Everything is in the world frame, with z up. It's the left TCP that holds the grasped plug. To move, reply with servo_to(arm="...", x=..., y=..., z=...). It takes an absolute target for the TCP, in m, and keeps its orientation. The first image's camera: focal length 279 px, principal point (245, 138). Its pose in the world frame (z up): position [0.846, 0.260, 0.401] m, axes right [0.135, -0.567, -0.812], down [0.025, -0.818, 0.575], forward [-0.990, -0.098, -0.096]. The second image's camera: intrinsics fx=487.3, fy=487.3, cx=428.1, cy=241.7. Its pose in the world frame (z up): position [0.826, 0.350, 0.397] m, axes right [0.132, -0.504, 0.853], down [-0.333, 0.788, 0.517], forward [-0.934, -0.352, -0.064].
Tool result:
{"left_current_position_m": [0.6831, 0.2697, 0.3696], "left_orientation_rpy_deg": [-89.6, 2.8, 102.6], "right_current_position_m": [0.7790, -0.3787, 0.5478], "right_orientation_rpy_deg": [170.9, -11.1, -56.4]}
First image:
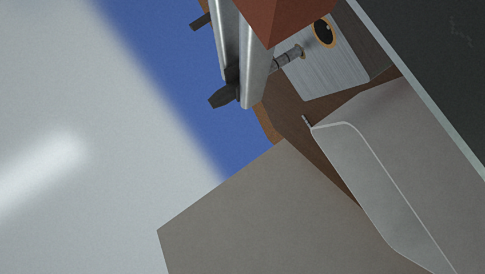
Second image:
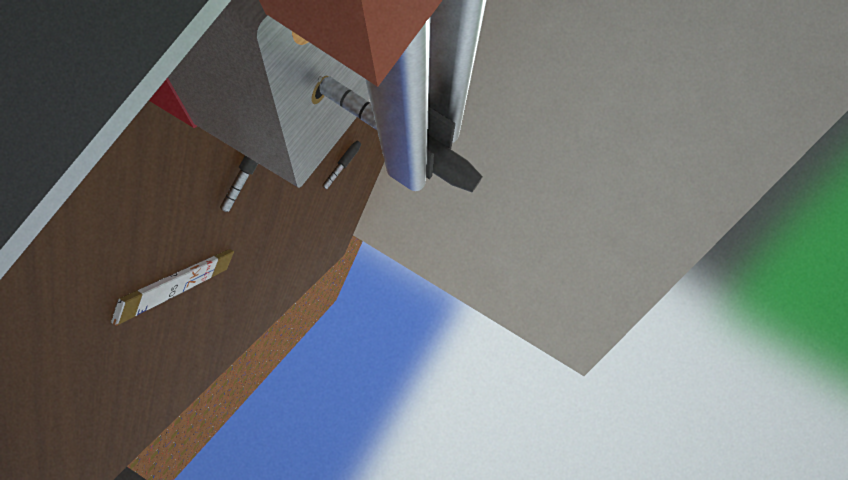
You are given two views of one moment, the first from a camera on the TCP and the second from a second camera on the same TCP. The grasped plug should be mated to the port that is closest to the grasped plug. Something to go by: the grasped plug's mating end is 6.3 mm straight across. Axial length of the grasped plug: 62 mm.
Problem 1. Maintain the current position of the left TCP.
servo_to(arm="left", x=0.6831, y=0.2697, z=0.3696)
